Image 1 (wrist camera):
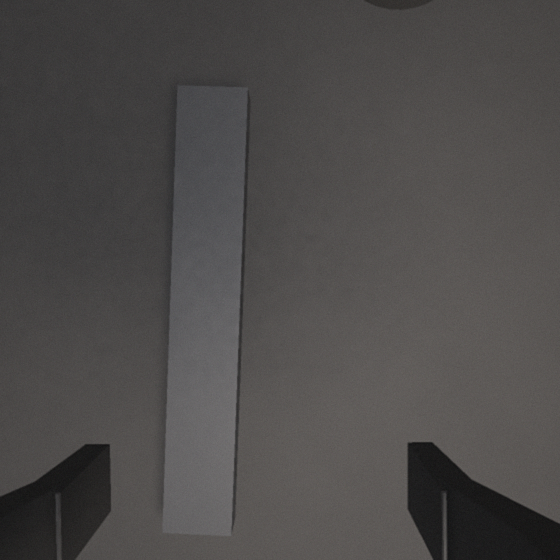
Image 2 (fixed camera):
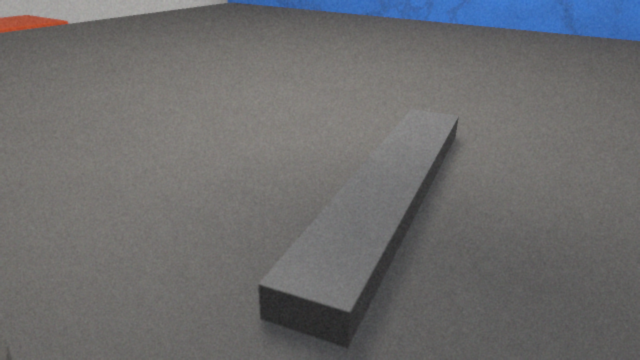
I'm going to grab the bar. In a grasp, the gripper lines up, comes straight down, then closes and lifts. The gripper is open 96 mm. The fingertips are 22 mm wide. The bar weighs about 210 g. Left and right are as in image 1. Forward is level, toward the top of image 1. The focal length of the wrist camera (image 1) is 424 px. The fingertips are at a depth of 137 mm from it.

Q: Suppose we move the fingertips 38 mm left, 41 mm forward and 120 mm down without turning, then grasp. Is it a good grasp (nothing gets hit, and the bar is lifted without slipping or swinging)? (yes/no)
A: no
